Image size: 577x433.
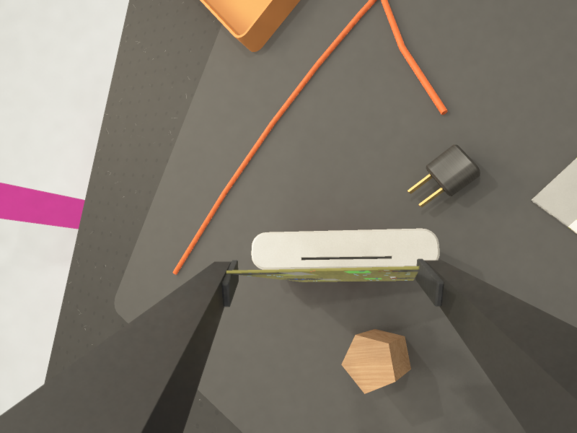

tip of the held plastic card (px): x=355, y=280
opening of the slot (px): x=346, y=258
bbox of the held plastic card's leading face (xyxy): [305, 278, 410, 282]
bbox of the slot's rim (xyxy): [302, 256, 390, 259]
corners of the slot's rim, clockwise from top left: x=302, y=257, x=390, y=256, x=390, y=258, x=302, y=259
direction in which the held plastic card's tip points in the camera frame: [0.30, 0.20, 0.93]
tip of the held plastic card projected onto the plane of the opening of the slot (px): x=352, y=281
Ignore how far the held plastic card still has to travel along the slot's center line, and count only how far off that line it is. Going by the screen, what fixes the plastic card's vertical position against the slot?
Bring it higher
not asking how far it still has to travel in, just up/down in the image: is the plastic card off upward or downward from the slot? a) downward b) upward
a
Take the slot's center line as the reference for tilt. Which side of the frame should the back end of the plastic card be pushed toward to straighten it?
Right
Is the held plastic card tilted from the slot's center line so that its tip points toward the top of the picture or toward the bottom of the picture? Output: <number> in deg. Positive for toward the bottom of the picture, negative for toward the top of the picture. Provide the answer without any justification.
1
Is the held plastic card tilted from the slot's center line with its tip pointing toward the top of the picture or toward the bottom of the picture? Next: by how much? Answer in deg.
down, 1 degree
